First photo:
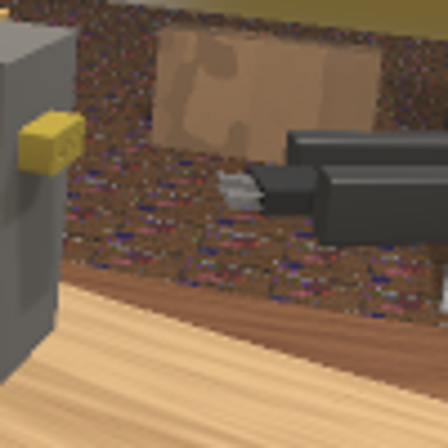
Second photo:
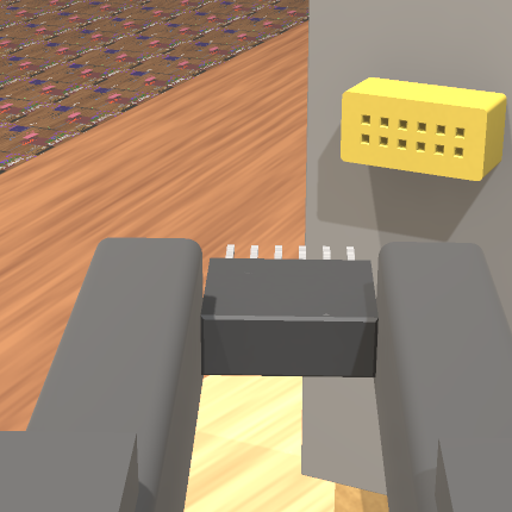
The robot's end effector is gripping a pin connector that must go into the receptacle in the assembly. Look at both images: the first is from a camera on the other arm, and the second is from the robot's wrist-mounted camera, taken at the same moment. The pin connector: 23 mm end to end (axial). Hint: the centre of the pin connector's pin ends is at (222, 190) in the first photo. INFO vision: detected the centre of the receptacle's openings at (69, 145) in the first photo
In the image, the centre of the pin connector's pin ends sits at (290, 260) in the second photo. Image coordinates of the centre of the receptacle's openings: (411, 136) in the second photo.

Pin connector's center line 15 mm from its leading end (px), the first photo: (289, 191)
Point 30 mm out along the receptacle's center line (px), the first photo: (197, 167)
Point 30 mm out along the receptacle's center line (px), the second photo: (316, 206)
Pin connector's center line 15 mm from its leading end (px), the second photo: (289, 315)
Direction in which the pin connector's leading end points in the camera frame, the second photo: [0.00, -0.43, 0.90]
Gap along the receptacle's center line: 36 mm
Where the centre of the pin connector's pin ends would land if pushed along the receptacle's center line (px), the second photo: (408, 167)
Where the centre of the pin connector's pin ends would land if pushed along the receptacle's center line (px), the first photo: (67, 163)
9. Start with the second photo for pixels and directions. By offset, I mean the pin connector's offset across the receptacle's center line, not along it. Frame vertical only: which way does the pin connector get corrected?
Toward the top
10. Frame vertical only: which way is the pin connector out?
Toward the bottom
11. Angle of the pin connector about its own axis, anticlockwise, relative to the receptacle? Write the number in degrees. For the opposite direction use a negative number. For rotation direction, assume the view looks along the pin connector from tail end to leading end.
0
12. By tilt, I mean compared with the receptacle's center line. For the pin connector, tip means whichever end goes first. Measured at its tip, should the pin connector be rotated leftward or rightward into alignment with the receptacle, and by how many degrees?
Rightward, 25°
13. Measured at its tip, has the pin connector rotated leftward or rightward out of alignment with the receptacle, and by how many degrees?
Leftward, 25°
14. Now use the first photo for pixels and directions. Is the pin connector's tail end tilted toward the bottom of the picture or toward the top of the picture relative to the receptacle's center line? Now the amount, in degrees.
Up, 8 deg
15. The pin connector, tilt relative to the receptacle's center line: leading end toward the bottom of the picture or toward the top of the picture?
Down
